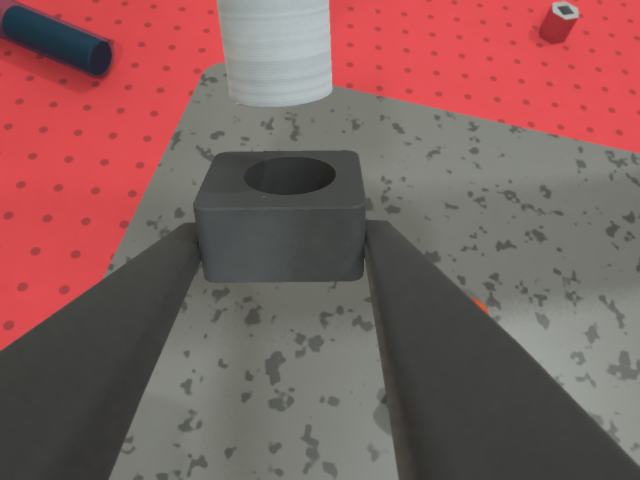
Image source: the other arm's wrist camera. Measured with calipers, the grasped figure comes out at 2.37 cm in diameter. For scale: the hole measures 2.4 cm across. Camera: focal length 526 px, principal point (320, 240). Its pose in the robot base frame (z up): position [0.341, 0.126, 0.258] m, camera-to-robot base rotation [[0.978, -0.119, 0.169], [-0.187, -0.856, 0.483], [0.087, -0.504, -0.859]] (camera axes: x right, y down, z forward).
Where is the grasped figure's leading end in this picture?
(281, 94)

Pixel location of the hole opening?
(290, 174)

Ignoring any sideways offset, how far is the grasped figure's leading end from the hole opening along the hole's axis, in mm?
22.1 mm

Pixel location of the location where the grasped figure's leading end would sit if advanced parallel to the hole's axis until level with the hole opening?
(286, 181)

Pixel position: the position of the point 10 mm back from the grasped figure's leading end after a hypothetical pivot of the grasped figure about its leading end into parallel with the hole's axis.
(279, 49)

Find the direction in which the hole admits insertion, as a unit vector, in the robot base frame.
[0.00, -0.48, -0.88]

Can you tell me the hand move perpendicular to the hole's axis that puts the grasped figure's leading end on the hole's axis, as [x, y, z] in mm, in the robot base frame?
[1.6, 3.4, -1.9]

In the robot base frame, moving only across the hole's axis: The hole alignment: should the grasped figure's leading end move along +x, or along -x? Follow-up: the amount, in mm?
+x, 1.6 mm

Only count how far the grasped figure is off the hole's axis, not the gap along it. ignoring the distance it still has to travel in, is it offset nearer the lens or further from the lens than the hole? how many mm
nearer the lens, 4.1 mm

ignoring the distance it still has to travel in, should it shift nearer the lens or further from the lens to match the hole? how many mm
further from the lens, 4.1 mm

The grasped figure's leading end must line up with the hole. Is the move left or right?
right

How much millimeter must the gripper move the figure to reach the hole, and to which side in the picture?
1.1 mm to the right

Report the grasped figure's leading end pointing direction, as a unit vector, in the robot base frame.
[0.03, -0.50, -0.86]

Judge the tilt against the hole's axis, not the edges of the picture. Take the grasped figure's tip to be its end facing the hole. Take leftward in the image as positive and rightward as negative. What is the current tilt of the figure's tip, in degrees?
-2°

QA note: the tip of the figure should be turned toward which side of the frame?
Left
